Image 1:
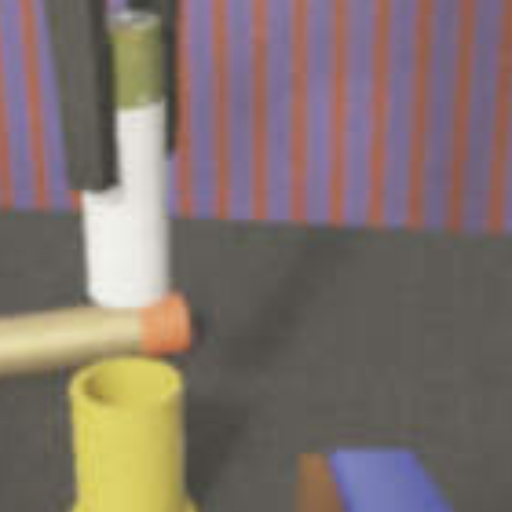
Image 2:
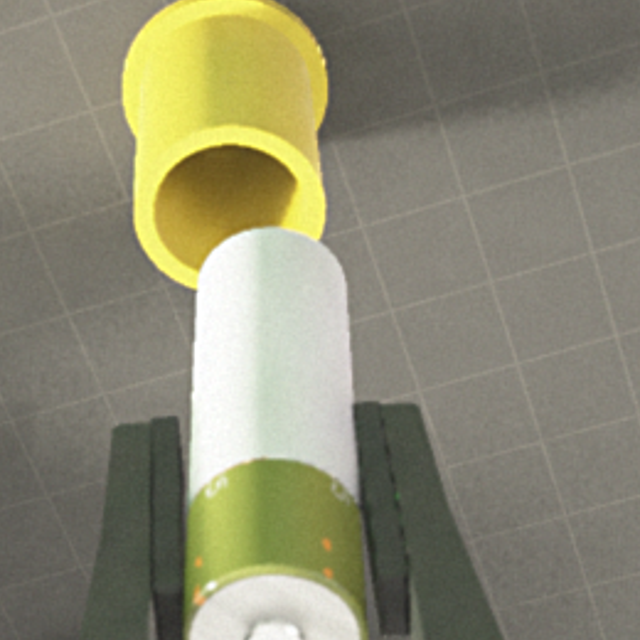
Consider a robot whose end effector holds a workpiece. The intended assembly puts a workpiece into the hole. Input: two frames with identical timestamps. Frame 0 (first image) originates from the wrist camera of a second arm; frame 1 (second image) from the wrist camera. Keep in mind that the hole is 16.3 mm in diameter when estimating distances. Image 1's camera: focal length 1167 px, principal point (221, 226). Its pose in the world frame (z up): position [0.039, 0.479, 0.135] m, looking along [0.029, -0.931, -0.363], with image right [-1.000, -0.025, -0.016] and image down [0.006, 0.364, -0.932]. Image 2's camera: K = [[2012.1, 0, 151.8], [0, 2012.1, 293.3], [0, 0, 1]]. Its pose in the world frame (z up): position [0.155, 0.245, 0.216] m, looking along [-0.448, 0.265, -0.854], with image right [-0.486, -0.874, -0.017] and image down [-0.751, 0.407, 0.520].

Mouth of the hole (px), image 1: (125, 383)
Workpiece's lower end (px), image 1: (130, 291)
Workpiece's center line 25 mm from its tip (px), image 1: (124, 161)
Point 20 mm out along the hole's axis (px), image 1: (120, 284)
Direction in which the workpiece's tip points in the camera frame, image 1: [0.01, 0.92, 0.40]
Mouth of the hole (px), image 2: (229, 212)
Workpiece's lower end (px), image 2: (272, 288)
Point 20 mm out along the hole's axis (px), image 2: (232, 312)
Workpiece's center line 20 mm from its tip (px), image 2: (273, 409)
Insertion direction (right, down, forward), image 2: [0.02, -0.52, 0.85]
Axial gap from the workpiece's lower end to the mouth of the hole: 16.9 mm
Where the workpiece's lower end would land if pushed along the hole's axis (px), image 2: (266, 205)
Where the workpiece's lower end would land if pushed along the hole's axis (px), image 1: (134, 373)

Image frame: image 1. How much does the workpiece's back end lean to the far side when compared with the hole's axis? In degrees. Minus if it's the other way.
-2

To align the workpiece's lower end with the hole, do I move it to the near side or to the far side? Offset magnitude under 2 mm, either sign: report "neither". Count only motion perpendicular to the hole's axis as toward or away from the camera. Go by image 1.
Near side

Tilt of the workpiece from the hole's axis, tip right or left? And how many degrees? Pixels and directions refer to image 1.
0°
